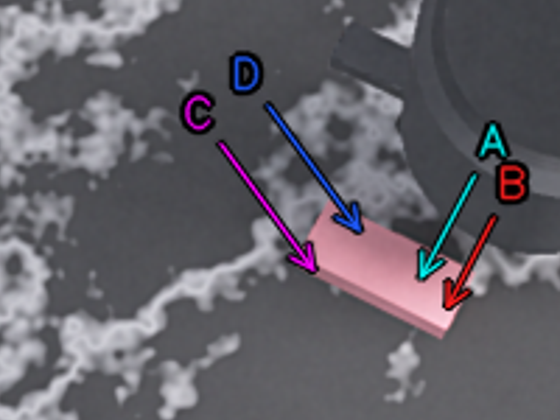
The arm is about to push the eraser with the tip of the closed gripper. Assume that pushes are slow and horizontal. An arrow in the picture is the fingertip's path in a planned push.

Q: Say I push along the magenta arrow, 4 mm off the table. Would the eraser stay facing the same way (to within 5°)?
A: No
